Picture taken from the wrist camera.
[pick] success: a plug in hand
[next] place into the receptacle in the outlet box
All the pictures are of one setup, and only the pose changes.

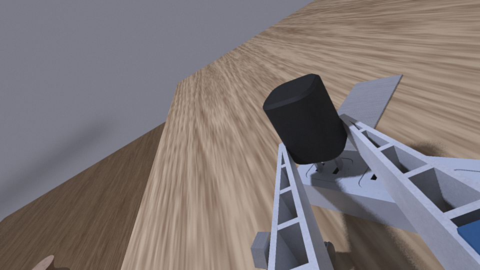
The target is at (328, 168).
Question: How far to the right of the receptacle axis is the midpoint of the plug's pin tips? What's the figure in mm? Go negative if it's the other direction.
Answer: 1
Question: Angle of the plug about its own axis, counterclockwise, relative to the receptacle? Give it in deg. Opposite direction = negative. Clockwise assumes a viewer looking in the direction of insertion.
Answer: 19.6
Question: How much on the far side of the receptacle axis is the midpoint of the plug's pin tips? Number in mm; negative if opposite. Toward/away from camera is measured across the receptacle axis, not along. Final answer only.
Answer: -2
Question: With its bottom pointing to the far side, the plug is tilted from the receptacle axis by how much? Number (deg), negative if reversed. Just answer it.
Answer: -0.1
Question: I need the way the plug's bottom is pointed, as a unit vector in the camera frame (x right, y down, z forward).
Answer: [0.51, 0.78, 0.37]

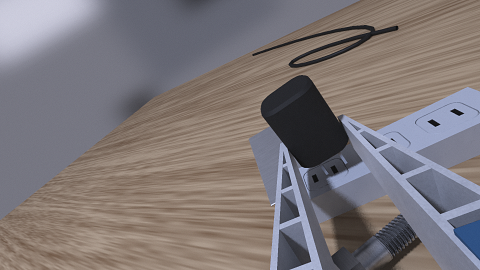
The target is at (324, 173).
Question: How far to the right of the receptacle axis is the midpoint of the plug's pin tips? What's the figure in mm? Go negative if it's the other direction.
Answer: 8
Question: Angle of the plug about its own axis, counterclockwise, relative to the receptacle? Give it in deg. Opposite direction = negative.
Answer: 0.0
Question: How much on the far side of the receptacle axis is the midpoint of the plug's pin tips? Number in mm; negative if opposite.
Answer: 0
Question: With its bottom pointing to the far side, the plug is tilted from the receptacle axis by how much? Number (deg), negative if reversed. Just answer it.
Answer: 0.1
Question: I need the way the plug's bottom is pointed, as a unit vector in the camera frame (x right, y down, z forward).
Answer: [0.60, 0.72, 0.34]

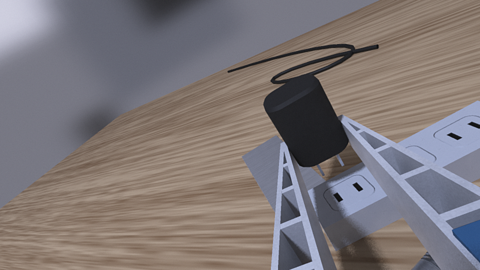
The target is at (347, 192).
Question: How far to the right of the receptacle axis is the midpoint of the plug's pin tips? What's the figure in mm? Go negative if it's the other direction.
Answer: -2
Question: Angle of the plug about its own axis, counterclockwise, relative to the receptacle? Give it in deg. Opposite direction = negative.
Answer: -5.8
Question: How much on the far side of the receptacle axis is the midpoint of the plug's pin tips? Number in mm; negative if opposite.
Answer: 13
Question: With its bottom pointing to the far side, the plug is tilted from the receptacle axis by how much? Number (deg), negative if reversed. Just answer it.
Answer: 0.2
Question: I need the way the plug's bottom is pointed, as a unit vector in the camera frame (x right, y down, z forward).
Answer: [0.53, 0.76, 0.37]

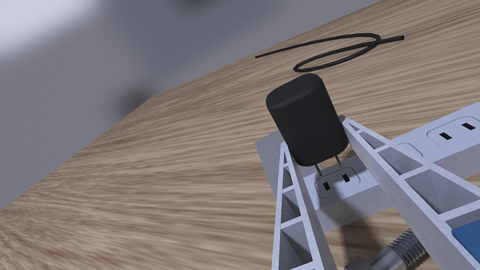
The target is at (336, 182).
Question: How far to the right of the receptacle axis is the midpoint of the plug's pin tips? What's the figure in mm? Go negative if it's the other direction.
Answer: 0
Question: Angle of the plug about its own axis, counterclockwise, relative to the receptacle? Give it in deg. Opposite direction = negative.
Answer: 0.0
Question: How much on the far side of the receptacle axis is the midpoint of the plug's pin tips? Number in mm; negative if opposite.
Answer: 0
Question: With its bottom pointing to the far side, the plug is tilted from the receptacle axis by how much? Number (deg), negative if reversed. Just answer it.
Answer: 0.0
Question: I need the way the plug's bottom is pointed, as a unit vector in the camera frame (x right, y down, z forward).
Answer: [0.48, 0.79, 0.38]

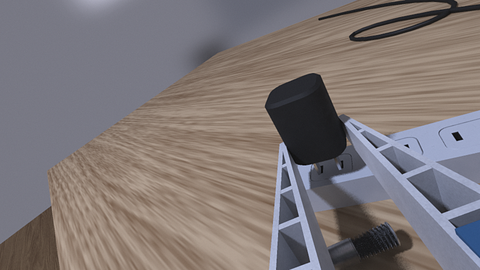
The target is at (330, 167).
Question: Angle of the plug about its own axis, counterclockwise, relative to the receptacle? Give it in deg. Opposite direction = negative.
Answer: -0.3
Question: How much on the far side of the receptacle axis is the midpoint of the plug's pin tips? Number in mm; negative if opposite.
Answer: -4
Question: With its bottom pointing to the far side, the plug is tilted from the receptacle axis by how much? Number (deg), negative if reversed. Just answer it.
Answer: 0.0
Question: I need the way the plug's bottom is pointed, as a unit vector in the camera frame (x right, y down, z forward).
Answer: [0.48, 0.79, 0.38]

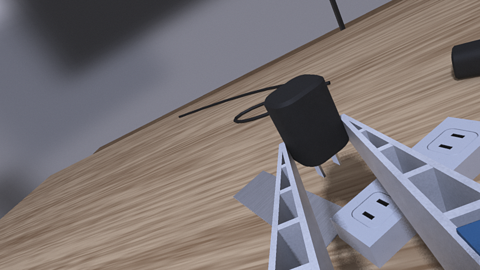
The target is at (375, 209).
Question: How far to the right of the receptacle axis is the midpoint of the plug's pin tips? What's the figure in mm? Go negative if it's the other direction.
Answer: -15
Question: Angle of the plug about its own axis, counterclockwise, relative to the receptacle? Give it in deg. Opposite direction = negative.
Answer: -1.8
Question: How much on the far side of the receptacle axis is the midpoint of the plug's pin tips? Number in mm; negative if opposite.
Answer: 7
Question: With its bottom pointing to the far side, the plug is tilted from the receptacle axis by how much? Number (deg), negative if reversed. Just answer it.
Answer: 0.0
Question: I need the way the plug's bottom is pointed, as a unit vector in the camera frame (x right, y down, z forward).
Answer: [0.48, 0.79, 0.38]

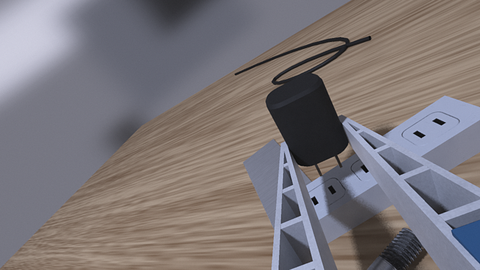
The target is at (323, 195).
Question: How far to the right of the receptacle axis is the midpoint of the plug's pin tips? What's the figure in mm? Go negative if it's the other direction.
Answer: 13
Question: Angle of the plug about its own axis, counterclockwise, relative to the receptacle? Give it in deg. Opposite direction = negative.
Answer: -5.6
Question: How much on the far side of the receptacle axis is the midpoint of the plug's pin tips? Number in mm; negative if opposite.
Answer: 1
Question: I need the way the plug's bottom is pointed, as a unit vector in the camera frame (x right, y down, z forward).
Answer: [0.48, 0.79, 0.38]

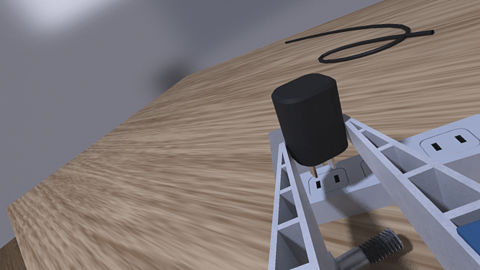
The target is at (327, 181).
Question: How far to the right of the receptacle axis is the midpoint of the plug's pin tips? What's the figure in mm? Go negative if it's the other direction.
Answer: 0
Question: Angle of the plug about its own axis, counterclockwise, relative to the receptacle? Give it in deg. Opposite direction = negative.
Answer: 25.7
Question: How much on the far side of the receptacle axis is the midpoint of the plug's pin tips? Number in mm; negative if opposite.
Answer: -11
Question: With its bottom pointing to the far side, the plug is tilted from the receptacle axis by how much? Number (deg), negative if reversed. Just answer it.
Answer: 2.4
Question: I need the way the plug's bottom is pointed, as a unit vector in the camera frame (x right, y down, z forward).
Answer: [0.33, 0.84, 0.44]
